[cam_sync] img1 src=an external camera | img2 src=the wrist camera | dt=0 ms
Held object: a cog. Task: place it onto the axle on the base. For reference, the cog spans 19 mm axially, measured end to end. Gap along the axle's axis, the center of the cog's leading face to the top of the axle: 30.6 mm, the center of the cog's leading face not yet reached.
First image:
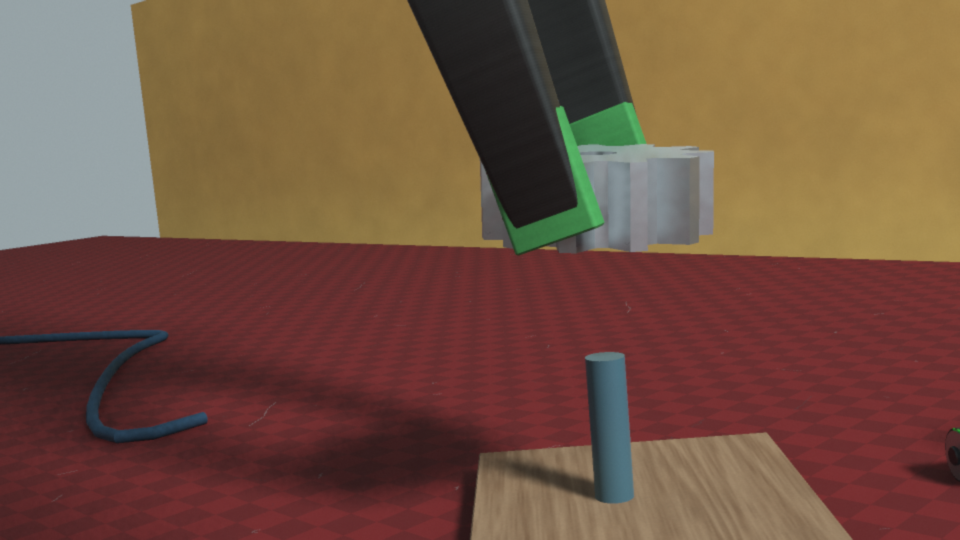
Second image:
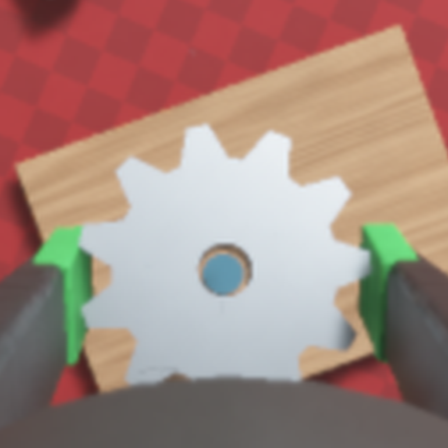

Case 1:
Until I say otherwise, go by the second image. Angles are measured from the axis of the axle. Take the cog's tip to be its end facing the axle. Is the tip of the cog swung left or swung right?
It's swung left.
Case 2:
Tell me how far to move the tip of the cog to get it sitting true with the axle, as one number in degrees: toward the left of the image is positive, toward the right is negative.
-2°
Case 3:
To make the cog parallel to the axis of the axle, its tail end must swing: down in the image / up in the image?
down
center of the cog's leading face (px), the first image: (596, 233)
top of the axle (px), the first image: (604, 356)
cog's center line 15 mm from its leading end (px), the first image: (595, 171)
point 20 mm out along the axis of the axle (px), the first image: (599, 276)
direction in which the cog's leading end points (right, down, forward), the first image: [0.03, 0.98, 0.19]
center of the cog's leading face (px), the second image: (222, 275)
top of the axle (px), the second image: (223, 274)
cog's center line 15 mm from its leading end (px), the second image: (224, 271)
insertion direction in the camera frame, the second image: [-0.01, -0.02, 1.00]
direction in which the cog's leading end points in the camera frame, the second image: [-0.04, 0.05, 1.00]
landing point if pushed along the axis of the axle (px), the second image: (223, 273)
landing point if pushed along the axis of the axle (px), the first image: (605, 356)
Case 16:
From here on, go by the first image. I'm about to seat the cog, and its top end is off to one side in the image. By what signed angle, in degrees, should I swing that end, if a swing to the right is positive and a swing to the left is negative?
-3°
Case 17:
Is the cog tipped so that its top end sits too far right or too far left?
right
